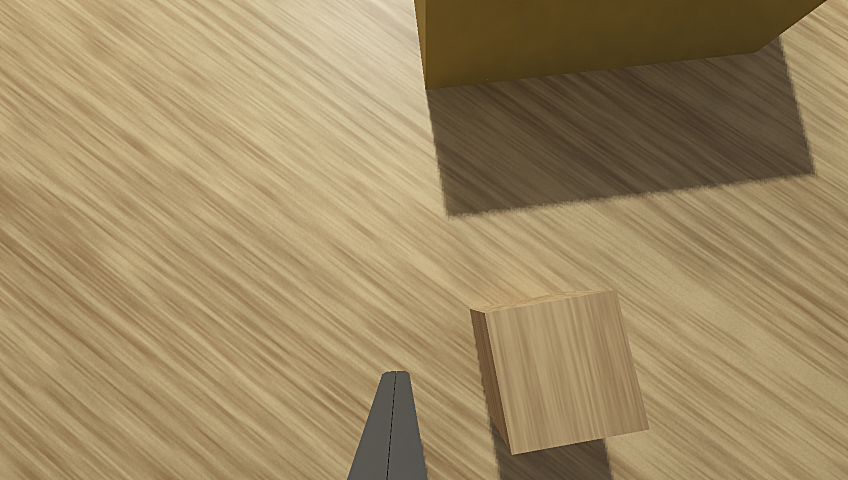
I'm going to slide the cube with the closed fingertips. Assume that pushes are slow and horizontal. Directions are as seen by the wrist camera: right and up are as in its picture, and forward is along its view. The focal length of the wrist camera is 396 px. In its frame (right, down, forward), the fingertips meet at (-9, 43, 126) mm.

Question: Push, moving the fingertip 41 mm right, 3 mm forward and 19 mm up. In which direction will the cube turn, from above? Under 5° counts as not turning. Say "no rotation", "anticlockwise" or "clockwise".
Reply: clockwise

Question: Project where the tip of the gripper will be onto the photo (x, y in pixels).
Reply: (522, 315)

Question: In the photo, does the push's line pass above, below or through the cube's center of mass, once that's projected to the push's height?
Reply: Above it

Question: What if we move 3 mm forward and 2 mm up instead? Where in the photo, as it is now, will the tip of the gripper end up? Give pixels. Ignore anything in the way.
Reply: (397, 366)

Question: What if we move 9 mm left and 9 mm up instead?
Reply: (368, 348)

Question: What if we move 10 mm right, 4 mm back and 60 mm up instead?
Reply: (427, 186)

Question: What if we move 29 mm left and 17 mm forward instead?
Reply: (319, 359)

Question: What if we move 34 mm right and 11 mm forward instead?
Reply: (497, 364)
